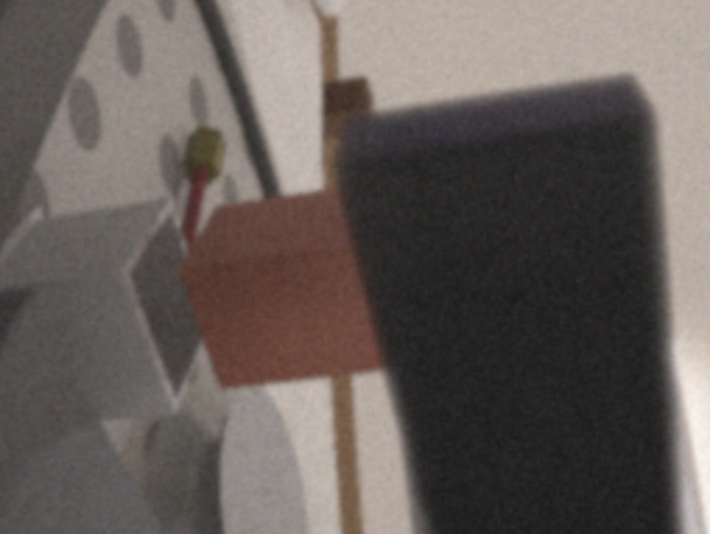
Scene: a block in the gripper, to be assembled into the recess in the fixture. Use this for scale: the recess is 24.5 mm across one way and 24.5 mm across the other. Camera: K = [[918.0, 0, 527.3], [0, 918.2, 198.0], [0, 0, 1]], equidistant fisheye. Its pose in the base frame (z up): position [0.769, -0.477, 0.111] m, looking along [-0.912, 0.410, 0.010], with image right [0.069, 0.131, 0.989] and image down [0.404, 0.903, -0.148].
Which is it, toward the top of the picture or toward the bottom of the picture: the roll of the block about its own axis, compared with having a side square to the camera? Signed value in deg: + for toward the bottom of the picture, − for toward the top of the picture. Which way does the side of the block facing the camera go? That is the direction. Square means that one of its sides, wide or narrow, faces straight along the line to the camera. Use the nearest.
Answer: 27.5
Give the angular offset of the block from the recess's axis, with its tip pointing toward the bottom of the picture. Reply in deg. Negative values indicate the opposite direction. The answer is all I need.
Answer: -0.3
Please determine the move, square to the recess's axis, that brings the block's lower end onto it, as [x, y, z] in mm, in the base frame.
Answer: [0.0, 0.1, 0.0]
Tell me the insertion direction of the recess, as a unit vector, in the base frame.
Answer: [0.00, 0.00, -1.00]
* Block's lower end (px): (213, 295)
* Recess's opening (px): (172, 301)
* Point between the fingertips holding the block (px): (520, 228)
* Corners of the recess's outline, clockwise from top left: (171, 208), (208, 324), (176, 400), (129, 273)
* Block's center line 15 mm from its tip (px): (296, 284)
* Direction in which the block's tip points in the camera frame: [-0.99, 0.14, -0.01]
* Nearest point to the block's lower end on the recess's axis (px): (213, 296)
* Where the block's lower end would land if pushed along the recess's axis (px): (172, 301)
